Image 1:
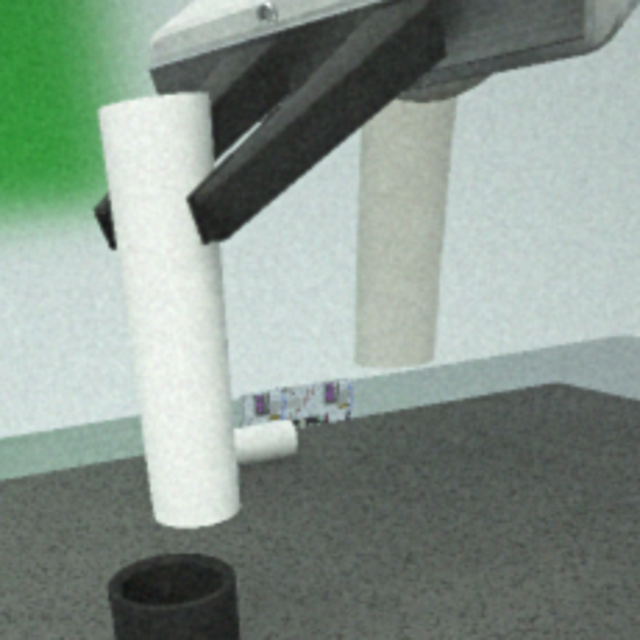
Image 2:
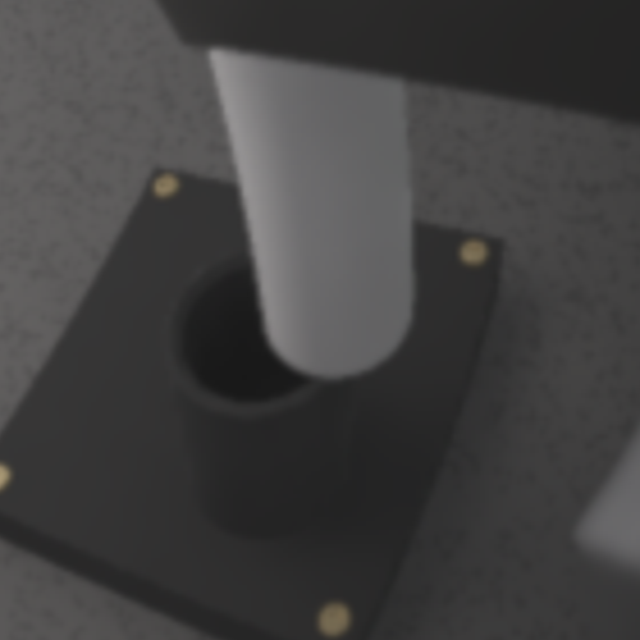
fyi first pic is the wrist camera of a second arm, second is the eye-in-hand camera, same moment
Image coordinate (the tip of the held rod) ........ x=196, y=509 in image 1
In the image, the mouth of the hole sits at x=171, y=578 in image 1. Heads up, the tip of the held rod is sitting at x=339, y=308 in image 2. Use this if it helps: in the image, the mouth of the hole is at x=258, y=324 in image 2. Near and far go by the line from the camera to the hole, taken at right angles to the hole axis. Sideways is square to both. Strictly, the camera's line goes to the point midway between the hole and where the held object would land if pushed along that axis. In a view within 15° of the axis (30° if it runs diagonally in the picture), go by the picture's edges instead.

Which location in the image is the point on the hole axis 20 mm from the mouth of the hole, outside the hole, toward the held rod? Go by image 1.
x=161, y=495
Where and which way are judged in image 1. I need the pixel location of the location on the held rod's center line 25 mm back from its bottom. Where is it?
x=185, y=403
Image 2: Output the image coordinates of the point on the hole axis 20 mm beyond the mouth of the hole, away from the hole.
x=247, y=235
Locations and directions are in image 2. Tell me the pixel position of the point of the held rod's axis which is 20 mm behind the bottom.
x=329, y=204
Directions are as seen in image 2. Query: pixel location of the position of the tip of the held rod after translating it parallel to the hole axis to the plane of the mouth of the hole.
x=339, y=358
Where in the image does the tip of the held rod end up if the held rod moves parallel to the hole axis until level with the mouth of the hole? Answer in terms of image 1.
x=201, y=555
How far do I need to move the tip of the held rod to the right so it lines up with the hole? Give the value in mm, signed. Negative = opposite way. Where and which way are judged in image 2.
-12
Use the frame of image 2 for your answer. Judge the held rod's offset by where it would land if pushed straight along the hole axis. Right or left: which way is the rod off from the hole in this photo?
It's off to the right.
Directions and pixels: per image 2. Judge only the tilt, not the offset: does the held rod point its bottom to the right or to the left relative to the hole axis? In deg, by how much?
2° right
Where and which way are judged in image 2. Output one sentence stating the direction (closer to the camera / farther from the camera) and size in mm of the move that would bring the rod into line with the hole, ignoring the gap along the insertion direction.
Move it 7 mm farther from the camera.
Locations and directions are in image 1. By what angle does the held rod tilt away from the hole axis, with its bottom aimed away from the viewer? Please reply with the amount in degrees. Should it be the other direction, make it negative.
2
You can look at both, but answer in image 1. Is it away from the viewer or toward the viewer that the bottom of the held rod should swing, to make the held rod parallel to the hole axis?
Toward
